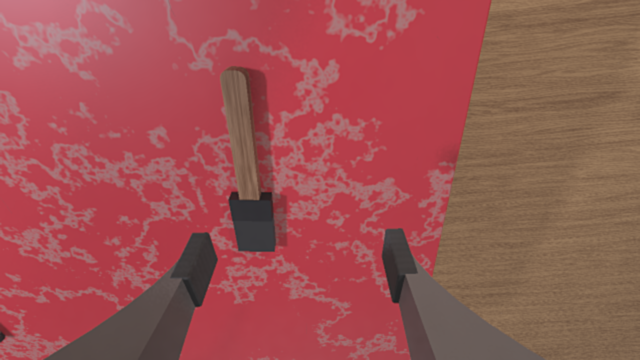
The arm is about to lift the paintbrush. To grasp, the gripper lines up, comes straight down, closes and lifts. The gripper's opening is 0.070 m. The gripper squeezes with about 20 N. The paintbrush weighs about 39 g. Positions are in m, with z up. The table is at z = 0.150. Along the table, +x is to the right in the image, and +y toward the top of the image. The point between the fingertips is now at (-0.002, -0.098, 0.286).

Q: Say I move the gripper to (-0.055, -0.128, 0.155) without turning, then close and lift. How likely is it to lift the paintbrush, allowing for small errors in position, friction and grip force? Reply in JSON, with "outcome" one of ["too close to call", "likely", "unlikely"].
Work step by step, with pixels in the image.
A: Open fingertips: (205, 153) and (287, 152)
Their height above the table: 0.005 m
Way in: clear.
The fingers overlap it by 0.007 m from their tips.
Width at the pads: 0.018 m
Once gripped, the pads press on it head-on.
Weight: about 39 g
Center of mass: (249, 190), 0.040 m horizontally from the middle of where it's gripped
The pads can hold that.
Answer: {"outcome": "likely"}
